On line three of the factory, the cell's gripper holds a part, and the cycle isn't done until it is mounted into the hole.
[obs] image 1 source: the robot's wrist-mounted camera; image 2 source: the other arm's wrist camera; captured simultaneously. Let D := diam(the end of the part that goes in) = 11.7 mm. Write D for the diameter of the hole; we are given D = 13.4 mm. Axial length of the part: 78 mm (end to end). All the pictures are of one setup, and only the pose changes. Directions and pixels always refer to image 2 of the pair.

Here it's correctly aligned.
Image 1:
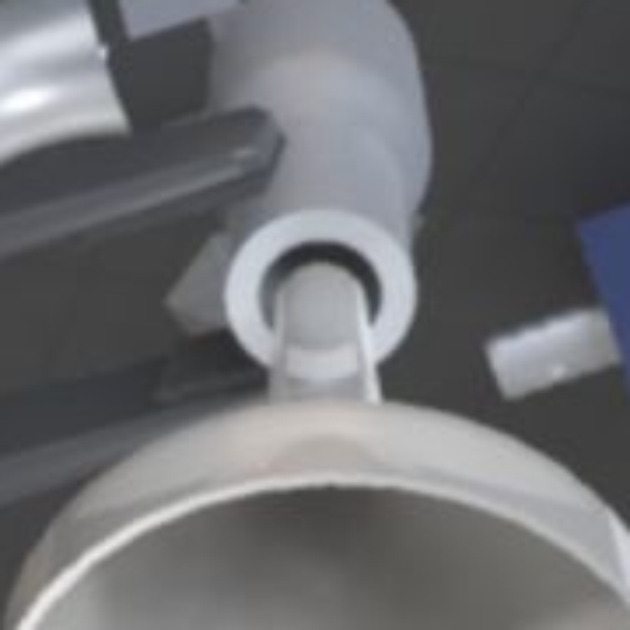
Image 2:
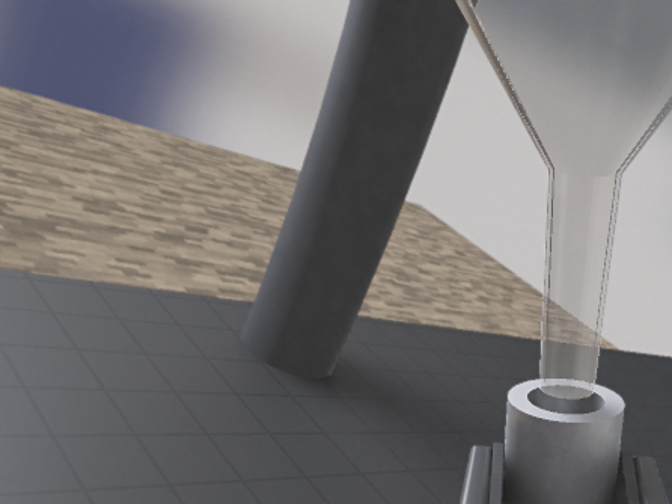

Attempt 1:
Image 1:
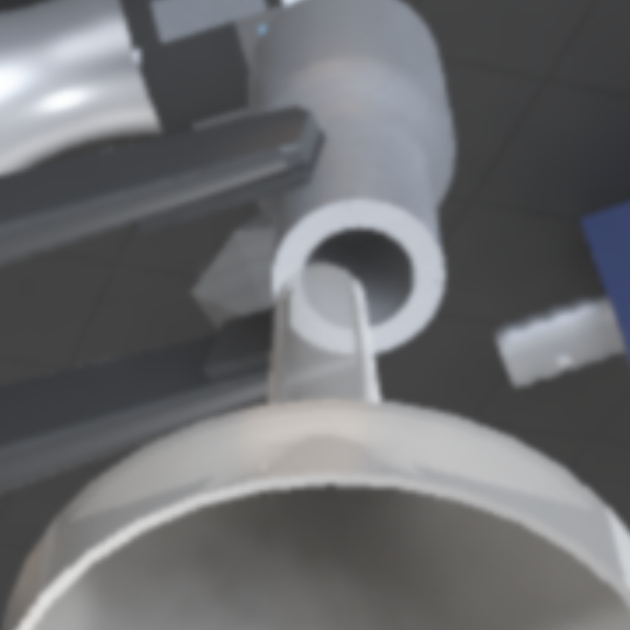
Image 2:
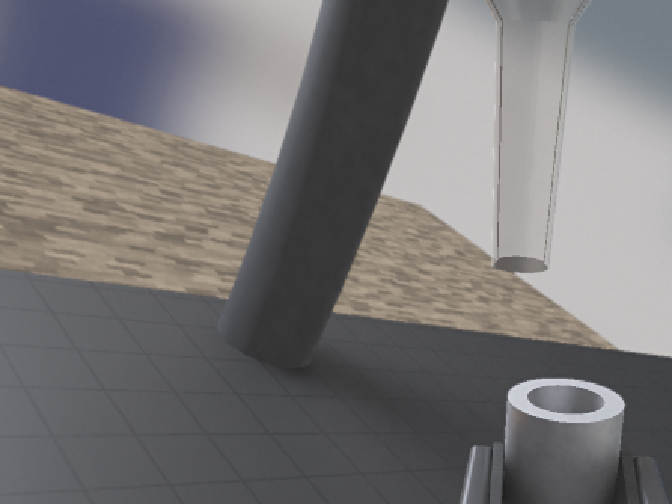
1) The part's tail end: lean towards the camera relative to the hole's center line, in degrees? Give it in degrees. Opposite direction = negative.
0.0
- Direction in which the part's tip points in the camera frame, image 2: [-0.04, 0.94, 0.33]

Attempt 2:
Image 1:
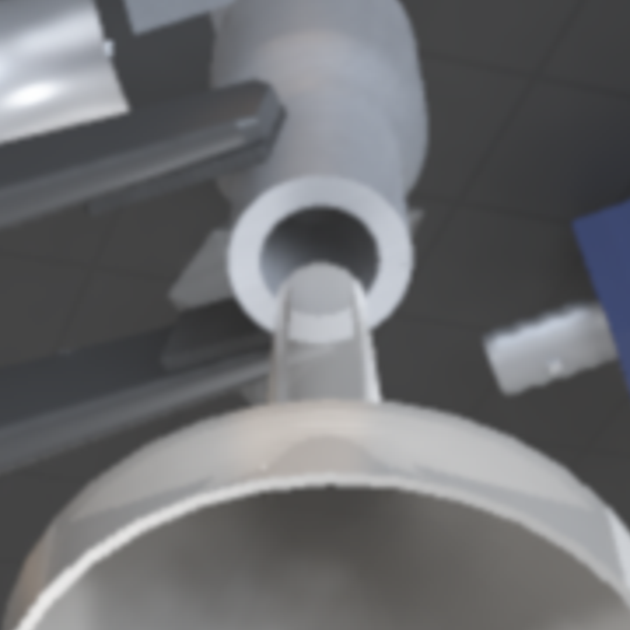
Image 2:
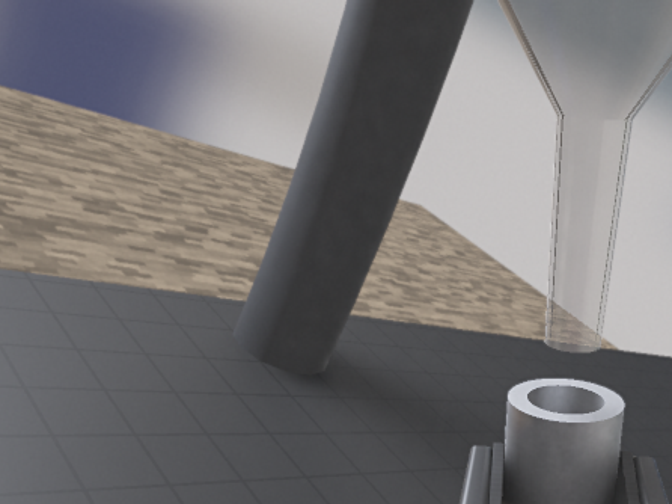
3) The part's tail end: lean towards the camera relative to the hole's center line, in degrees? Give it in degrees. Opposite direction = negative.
+0.1
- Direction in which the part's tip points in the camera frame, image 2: [-0.05, 0.94, 0.34]

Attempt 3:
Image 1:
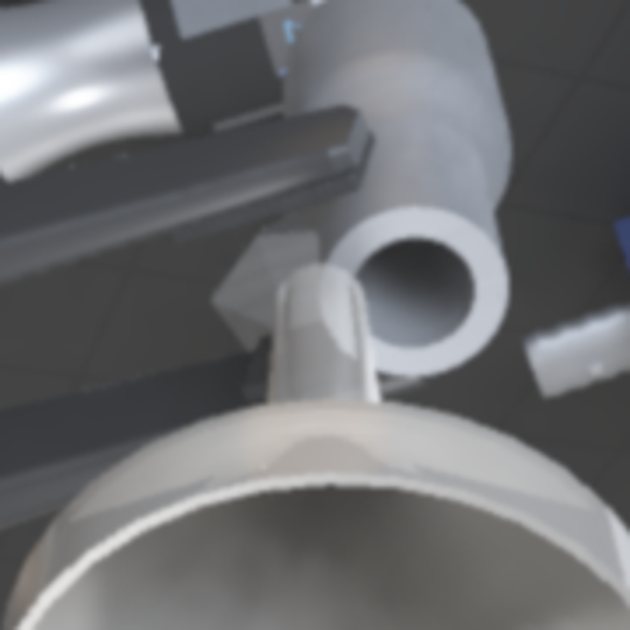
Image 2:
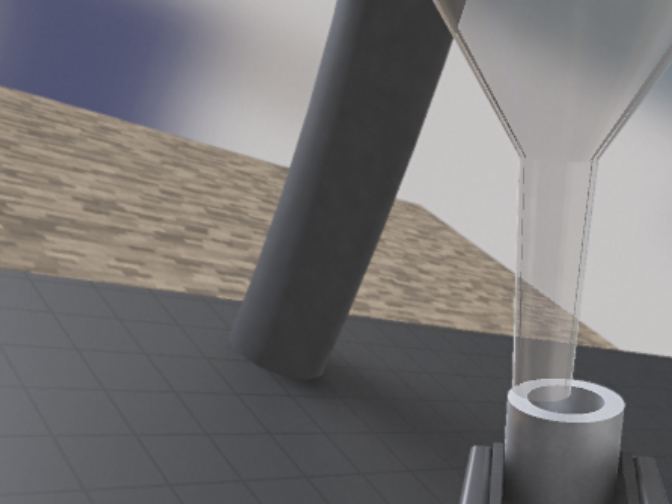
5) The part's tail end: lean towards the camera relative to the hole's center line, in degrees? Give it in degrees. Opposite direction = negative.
0.0
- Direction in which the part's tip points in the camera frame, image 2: [-0.04, 0.94, 0.33]
